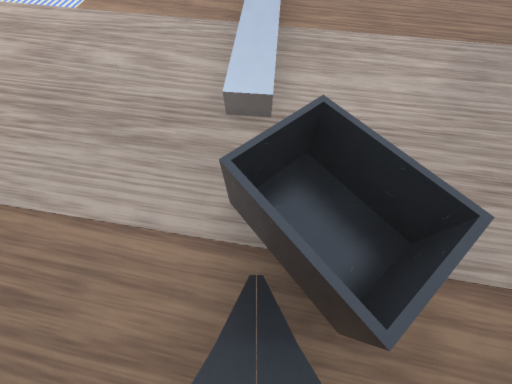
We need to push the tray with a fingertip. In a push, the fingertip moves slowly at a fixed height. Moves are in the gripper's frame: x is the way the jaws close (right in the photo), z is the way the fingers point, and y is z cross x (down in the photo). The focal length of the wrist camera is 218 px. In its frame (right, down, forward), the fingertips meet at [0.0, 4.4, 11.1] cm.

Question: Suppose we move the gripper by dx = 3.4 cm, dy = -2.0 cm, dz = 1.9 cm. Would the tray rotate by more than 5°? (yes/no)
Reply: no

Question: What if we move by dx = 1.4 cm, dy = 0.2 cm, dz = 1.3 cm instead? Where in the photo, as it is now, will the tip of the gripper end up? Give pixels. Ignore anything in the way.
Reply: [280, 266]
